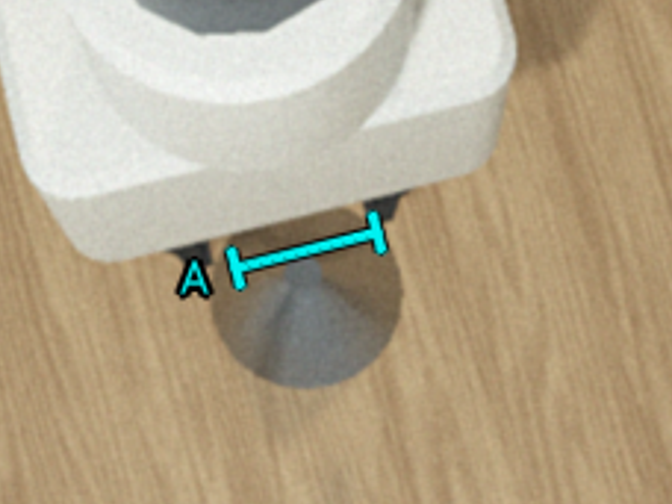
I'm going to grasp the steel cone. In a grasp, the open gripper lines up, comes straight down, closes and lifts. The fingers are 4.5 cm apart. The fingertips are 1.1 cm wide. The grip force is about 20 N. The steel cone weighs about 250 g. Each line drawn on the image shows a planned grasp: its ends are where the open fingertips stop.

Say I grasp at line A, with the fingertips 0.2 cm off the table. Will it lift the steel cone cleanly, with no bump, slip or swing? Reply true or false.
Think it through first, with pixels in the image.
Open fingertips: [235, 268] and [377, 232]
Way in: a finger hits the steel cone at [237, 278].
Answer: false
